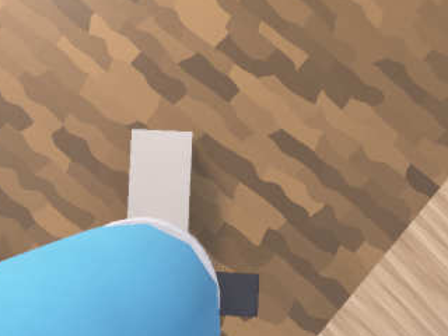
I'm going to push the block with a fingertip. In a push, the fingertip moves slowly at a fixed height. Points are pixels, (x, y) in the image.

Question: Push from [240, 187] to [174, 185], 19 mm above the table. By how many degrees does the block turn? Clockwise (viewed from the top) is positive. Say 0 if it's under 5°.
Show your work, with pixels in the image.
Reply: In the image, it goes mostly left.
The center of mass is at [161, 183].
The push's line passes through the center of mass.
Pushing left, through the center of mass, slides it with almost no turn.
Answer: 0
